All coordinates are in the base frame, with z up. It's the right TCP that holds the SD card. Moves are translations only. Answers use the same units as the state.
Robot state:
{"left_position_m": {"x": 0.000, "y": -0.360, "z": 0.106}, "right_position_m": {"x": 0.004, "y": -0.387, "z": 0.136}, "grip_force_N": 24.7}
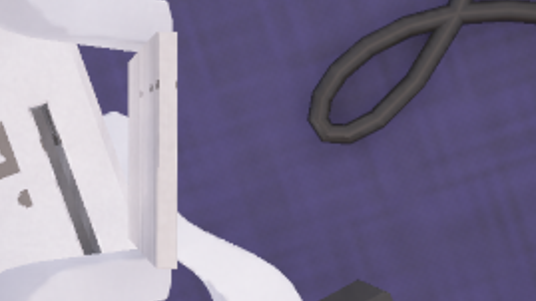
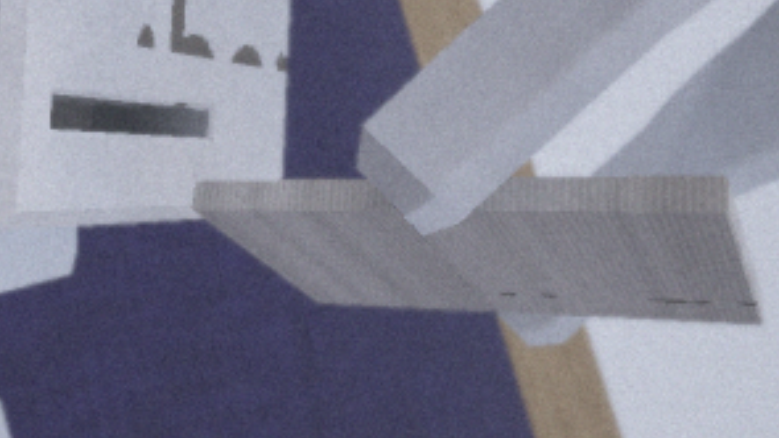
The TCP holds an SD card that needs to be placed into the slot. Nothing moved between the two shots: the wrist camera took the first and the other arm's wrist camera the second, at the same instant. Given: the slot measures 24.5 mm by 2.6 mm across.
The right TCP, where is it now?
{"x": 0.004, "y": -0.387, "z": 0.136}
